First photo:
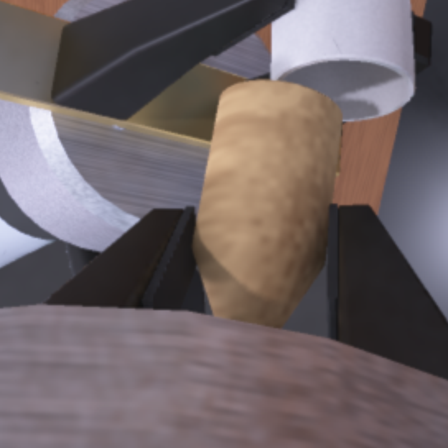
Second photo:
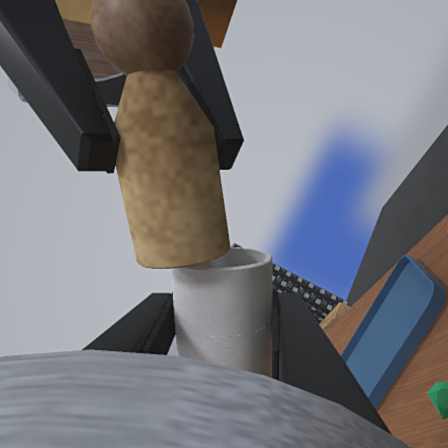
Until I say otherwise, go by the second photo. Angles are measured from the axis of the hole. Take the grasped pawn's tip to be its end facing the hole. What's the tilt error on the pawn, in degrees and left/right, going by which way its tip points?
7° right
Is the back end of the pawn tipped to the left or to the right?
left
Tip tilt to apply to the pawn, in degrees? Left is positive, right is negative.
+7°
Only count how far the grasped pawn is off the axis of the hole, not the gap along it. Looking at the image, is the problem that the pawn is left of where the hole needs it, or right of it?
It's left of it.
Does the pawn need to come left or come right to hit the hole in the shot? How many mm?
Right, 10.1 mm
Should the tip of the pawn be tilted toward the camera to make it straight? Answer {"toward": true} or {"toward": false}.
{"toward": true}
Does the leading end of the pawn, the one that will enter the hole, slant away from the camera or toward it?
away
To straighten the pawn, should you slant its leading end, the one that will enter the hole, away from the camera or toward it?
toward
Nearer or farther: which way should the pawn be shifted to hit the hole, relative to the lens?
Farther
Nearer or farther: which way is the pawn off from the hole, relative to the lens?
Nearer
